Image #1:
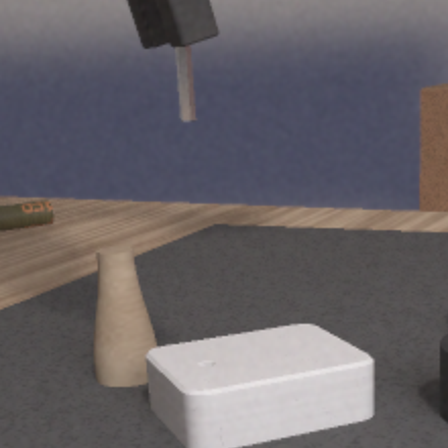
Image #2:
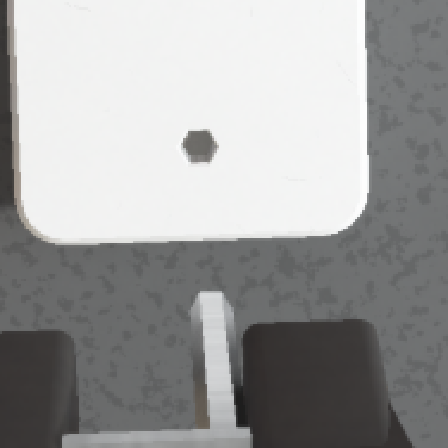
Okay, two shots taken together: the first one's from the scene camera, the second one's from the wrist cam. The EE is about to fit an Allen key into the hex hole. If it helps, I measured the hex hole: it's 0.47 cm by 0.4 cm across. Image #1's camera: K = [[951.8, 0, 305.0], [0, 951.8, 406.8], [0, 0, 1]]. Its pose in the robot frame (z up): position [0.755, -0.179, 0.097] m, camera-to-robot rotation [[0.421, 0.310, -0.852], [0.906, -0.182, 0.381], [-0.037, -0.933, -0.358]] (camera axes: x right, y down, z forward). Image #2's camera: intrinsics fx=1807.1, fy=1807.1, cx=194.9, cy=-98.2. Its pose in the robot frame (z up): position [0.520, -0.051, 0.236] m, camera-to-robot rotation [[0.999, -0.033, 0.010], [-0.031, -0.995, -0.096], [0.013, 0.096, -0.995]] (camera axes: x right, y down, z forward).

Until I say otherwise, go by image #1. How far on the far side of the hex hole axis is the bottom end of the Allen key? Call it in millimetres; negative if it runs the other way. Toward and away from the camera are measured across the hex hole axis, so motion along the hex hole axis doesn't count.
-0.2
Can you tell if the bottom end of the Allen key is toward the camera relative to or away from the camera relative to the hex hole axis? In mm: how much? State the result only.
Toward, 0.2 mm
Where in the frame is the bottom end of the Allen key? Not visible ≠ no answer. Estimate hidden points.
x=188, y=120
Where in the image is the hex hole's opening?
x=206, y=363
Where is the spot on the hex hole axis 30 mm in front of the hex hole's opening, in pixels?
x=198, y=253
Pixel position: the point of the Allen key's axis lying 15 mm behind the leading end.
x=183, y=55
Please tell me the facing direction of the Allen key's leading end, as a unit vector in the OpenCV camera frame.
[0.03, 0.93, 0.36]
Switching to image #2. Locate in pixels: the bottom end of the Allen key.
x=211, y=309
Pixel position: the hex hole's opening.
x=198, y=147
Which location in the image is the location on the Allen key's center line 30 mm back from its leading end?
x=223, y=441
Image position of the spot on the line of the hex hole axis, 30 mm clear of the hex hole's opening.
x=202, y=211
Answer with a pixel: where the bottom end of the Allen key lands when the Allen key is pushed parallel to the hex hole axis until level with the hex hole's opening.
x=199, y=146
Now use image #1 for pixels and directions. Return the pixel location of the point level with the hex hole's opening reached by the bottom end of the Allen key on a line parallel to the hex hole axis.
x=207, y=363
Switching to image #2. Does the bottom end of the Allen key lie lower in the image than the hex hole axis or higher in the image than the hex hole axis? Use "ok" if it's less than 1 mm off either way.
ok
